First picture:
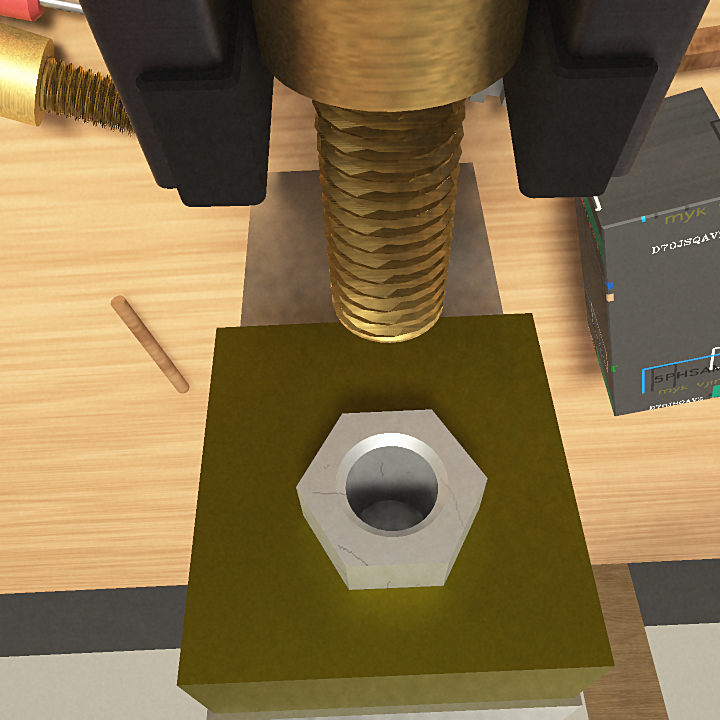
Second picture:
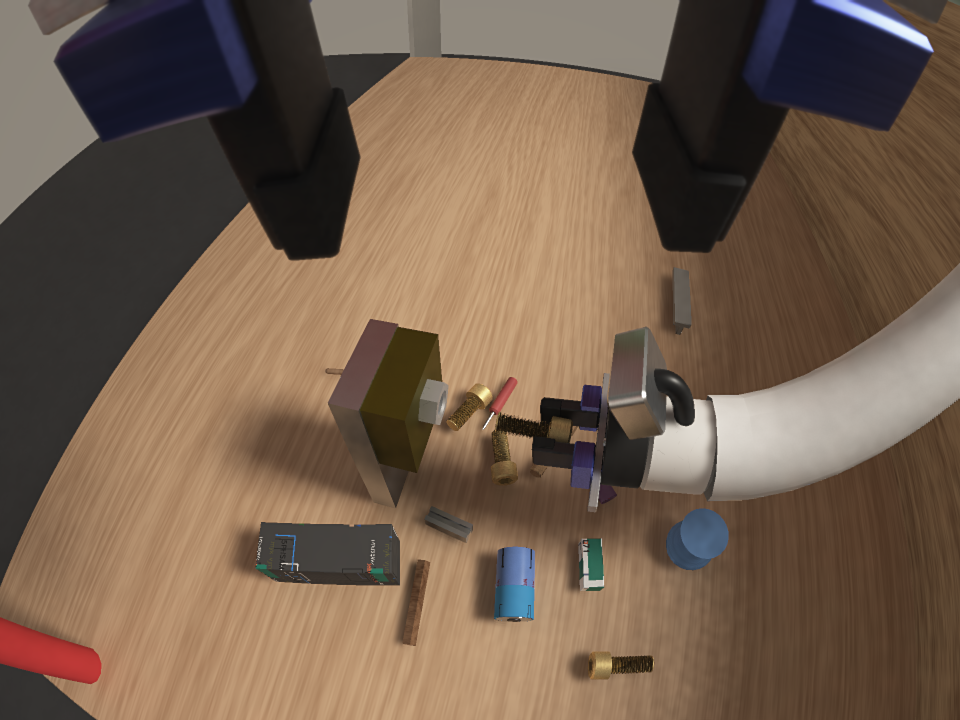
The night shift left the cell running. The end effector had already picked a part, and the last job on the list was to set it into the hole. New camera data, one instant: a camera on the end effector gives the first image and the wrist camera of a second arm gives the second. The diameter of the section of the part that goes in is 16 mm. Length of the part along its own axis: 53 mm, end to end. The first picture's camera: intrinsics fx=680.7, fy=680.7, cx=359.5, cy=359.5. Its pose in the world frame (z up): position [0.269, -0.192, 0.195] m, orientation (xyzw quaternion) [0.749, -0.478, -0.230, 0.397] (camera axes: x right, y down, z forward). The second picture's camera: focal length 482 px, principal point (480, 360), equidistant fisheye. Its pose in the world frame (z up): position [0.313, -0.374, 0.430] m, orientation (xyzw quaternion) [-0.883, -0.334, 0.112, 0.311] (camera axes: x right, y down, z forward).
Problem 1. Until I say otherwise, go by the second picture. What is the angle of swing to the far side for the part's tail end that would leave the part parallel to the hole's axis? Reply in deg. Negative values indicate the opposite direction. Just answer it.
-1

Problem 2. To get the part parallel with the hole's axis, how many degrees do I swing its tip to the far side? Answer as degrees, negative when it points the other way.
1

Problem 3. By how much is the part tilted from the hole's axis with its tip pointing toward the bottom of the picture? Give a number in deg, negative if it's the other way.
0

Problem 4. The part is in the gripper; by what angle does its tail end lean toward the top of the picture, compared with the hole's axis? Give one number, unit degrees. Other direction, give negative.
0

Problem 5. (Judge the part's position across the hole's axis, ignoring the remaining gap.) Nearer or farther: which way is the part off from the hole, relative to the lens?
Farther

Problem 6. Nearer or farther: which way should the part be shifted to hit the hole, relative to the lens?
Nearer
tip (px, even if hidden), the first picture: (388, 301)
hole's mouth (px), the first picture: (391, 482)
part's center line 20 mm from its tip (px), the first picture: (388, 188)
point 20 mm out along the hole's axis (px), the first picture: (392, 427)
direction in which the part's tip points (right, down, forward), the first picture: [0.03, 0.59, 0.81]
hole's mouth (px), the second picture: (442, 404)
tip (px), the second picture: (496, 422)
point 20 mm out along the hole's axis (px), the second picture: (469, 410)
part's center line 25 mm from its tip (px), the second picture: (530, 429)
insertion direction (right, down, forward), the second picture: [-0.97, -0.19, 0.14]
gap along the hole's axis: 40 mm
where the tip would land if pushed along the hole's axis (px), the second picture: (442, 410)
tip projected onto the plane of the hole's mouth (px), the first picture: (387, 439)
